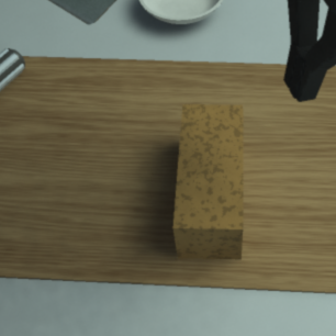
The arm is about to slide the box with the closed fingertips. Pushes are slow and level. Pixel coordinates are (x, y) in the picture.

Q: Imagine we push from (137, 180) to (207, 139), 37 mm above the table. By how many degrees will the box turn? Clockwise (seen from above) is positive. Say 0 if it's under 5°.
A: 26
